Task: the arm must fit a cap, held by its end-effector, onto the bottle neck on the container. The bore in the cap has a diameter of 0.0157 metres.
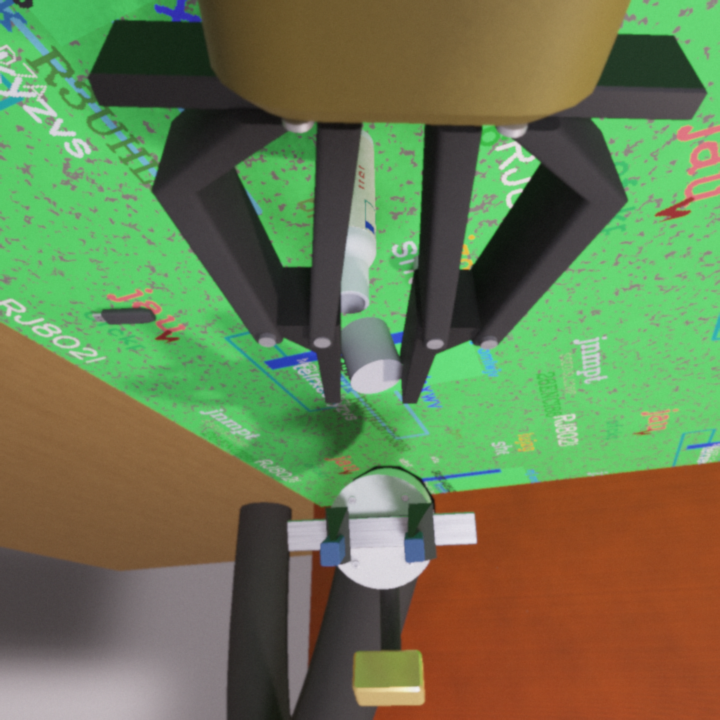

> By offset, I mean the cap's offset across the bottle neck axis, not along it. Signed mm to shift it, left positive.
4.8 mm
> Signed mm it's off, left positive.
-4.8 mm
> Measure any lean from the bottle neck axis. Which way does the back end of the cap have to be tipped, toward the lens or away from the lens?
Away from the lens
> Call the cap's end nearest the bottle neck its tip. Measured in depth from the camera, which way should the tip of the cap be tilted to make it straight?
Toward the camera
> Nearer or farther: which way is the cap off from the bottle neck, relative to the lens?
Farther
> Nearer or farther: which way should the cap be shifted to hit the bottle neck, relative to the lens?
Nearer
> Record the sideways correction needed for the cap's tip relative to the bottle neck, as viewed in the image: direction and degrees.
Right, 15°
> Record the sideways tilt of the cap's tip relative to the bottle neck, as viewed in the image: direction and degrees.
Left, 15°
